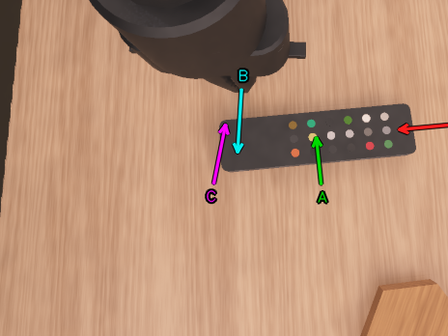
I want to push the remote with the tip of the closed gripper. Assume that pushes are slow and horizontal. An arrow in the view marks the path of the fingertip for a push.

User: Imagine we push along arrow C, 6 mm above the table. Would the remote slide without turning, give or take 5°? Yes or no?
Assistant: No
